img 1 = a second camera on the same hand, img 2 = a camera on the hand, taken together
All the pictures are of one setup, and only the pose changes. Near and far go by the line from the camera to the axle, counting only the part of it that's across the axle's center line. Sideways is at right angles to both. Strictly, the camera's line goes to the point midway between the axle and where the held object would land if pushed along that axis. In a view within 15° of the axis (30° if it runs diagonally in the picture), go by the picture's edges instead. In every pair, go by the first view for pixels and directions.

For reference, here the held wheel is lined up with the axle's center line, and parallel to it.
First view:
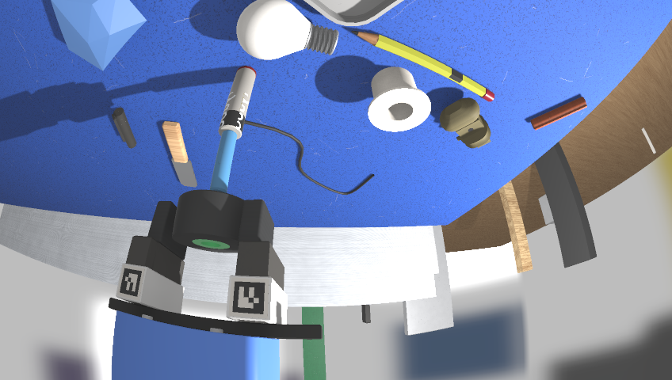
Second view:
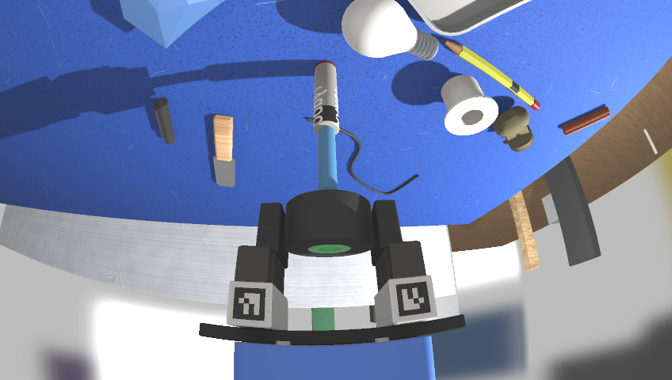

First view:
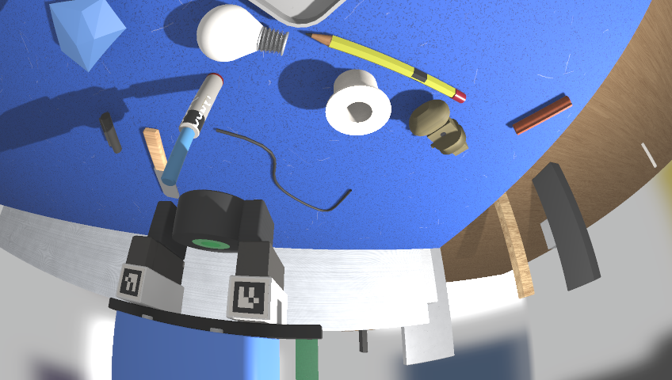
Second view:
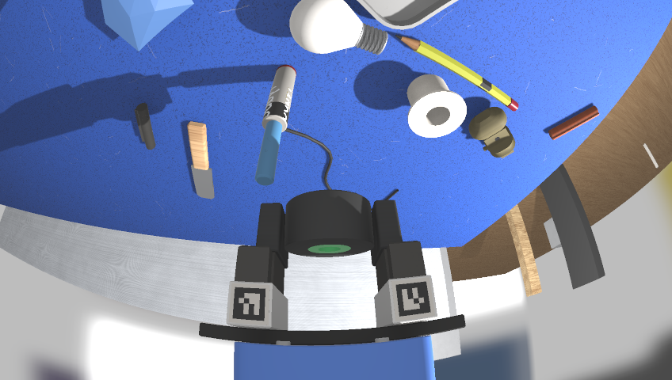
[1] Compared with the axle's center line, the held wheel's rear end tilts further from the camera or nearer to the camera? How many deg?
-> 5 deg further

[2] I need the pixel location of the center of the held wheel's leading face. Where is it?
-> (215, 205)

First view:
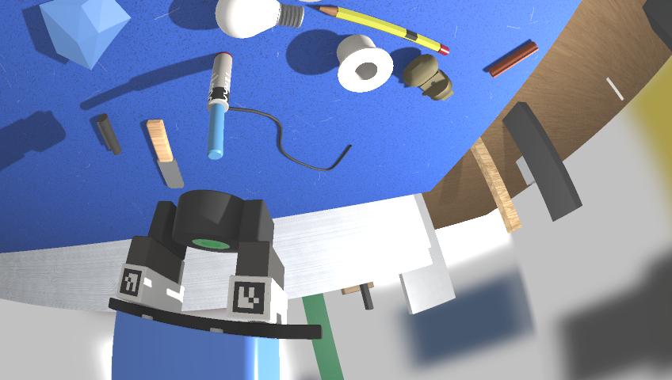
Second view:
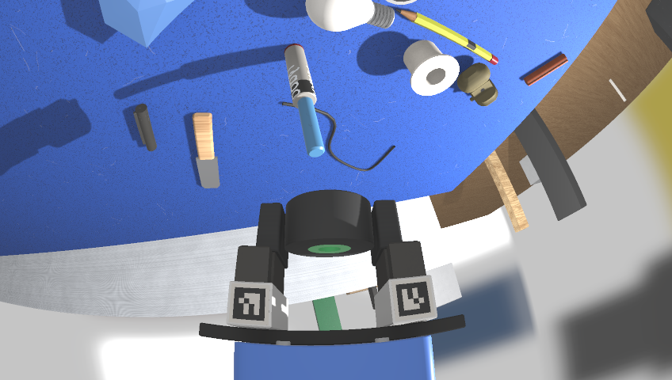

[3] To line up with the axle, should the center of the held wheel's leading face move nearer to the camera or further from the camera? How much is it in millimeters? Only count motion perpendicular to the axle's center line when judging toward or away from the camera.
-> 1.5 mm nearer

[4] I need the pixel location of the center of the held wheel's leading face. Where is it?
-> (215, 205)

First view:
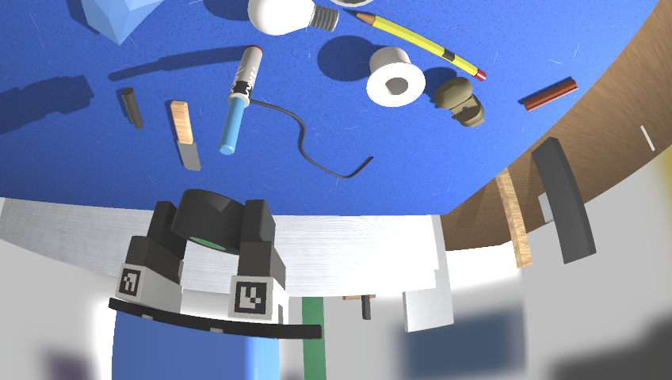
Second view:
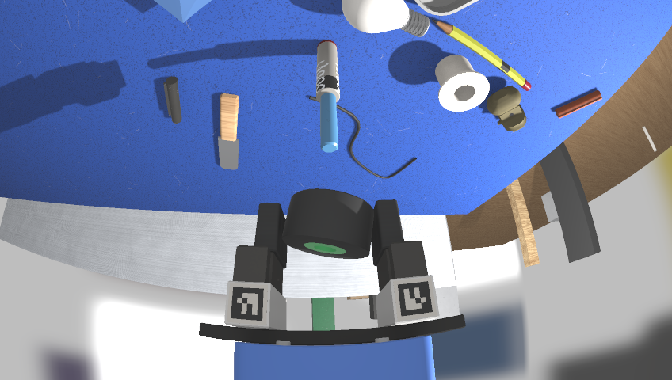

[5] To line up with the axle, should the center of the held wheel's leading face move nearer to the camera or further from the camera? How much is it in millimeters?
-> 1.9 mm nearer

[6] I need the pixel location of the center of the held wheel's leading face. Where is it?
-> (219, 205)

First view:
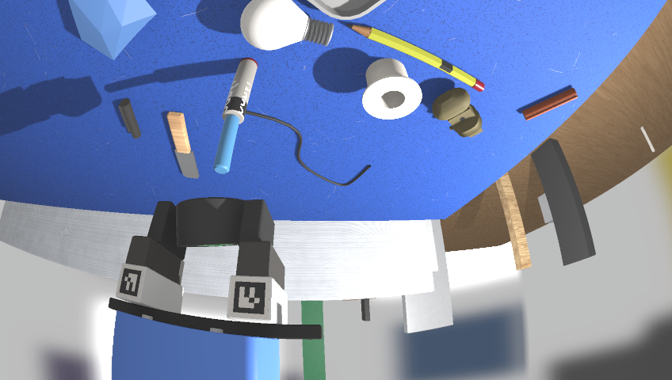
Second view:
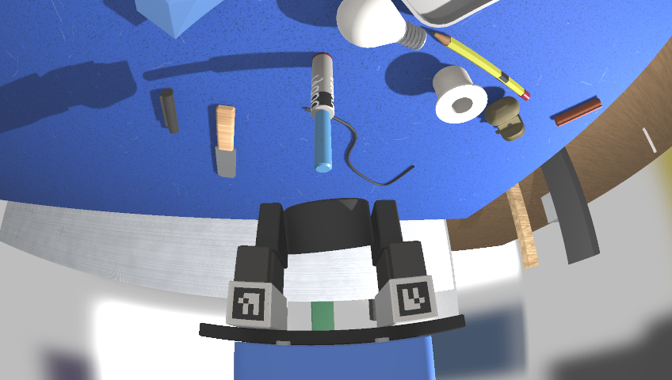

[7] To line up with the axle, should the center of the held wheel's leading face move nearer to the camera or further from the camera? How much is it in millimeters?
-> 4.3 mm further

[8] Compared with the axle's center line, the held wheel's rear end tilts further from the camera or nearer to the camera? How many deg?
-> 9 deg further

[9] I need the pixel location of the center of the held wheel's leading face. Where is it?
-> (213, 205)

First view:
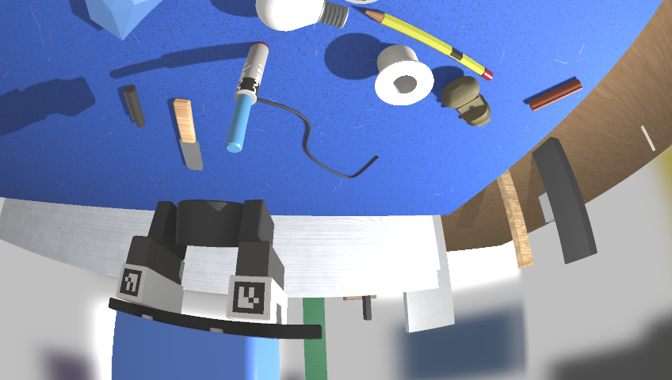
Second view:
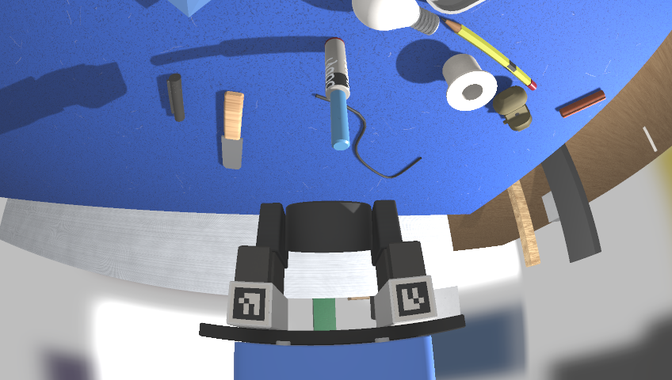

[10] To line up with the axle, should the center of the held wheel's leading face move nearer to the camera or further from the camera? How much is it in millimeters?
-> 7.5 mm nearer

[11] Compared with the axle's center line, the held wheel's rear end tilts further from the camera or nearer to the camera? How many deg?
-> 14 deg further

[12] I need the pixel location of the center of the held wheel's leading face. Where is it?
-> (215, 205)
